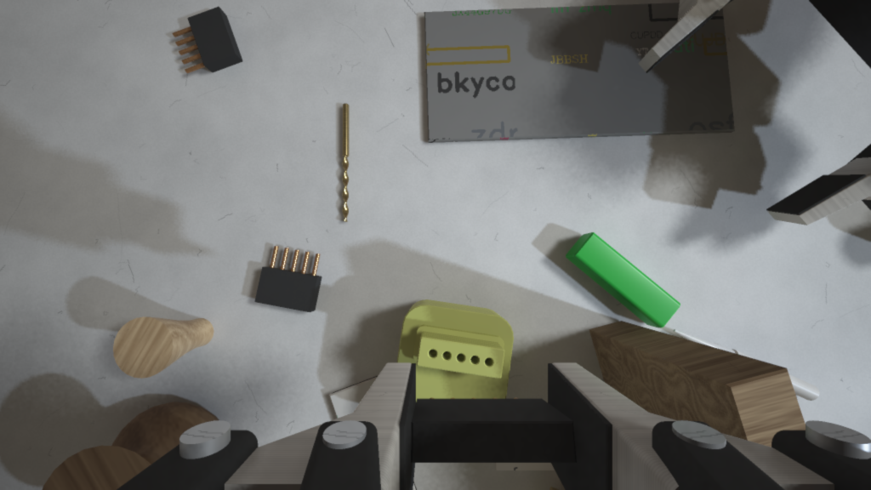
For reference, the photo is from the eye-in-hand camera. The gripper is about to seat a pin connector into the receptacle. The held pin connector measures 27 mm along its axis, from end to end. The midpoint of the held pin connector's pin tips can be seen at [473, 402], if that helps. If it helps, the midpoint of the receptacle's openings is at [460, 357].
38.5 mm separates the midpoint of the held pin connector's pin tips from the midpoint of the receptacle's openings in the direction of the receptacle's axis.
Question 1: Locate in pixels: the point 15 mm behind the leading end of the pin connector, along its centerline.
[482, 420]
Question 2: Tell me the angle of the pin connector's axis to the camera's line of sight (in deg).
14°
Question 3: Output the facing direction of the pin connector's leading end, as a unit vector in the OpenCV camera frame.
[0.00, 0.23, 0.97]
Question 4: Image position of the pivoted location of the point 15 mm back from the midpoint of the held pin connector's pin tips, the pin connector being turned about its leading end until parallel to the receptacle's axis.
[482, 433]
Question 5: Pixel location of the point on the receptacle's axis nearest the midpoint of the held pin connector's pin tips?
[471, 401]
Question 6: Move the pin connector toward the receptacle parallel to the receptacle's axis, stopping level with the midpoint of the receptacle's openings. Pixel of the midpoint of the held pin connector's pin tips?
[462, 358]
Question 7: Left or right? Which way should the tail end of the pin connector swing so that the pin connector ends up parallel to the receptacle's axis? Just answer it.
left
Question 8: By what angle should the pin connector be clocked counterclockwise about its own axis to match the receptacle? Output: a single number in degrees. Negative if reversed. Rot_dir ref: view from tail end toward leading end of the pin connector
-8
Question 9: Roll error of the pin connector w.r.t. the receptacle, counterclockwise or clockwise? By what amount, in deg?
counterclockwise, 8°
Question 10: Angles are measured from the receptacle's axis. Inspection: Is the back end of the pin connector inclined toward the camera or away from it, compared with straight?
The back end is inclined 9° toward the camera.
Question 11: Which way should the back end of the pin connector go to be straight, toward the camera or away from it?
Away from the camera, by 9°.
